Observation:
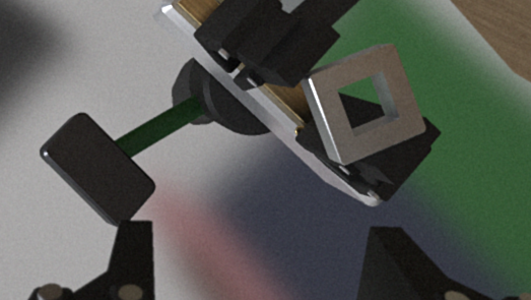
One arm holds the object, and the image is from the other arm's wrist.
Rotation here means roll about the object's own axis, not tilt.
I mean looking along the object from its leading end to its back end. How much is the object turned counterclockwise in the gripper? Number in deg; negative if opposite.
-26
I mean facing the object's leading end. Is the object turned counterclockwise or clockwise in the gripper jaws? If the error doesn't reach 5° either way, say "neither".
Clockwise
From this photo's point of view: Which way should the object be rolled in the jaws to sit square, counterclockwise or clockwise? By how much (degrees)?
Counterclockwise, 26°
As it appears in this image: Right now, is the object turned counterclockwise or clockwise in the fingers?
Clockwise
